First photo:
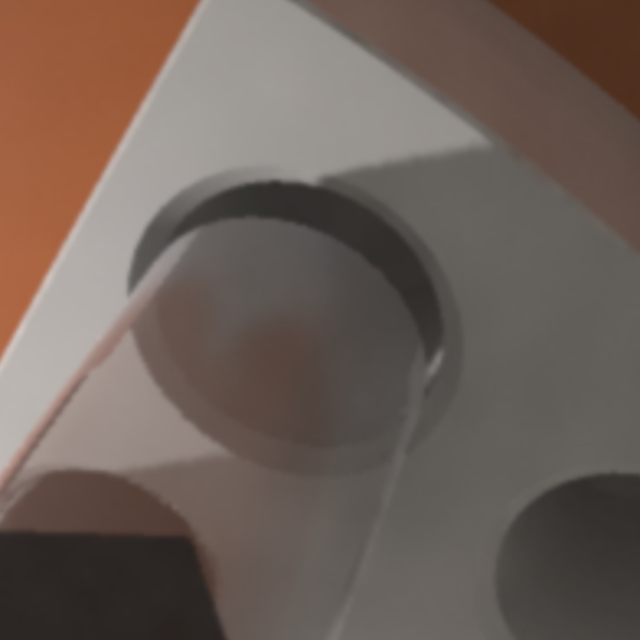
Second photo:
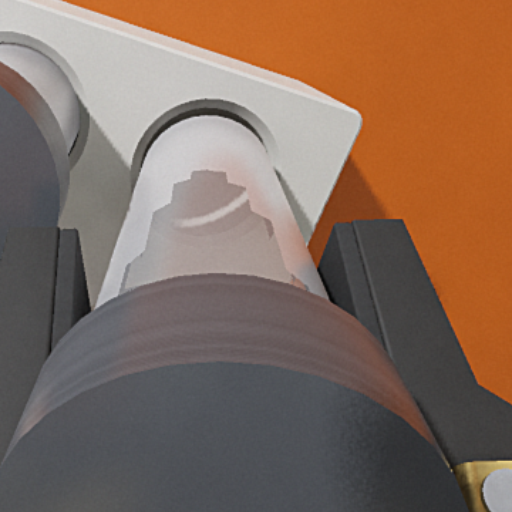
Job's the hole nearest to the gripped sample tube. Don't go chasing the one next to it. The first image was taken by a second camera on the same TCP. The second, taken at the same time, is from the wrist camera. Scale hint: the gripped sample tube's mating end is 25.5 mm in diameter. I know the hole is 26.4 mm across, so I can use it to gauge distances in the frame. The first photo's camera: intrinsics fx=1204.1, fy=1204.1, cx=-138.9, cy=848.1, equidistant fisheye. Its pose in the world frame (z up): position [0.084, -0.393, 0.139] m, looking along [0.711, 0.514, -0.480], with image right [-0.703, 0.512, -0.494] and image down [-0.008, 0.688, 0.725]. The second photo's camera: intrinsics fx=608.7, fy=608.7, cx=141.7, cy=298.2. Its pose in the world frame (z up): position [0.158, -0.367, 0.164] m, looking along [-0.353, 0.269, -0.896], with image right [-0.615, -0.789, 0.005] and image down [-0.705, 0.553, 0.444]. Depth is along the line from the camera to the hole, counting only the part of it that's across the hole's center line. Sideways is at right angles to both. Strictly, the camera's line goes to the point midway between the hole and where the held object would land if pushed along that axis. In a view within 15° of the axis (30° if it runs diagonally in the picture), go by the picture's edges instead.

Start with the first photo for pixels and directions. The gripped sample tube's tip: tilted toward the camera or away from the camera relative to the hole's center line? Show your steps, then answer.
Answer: If it were straight, the gripped sample tube would be seen about 30° from end-on
It's seen about 35° from end-on
Its rear end leans 35 - 30 = 5° away from the camera, so its tip points toward the camera
=> Toward
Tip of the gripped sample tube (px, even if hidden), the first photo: (281, 346)
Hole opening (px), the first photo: (290, 329)
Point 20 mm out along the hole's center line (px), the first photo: (226, 441)
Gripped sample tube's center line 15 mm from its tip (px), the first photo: (229, 445)
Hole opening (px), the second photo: (205, 177)
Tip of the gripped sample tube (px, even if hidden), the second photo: (205, 181)
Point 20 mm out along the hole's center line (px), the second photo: (217, 208)
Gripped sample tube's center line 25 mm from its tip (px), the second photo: (207, 224)
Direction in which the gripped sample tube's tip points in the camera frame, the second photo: [0.08, -0.44, 0.89]
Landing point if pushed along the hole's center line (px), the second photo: (204, 177)
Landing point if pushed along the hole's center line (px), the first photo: (290, 331)
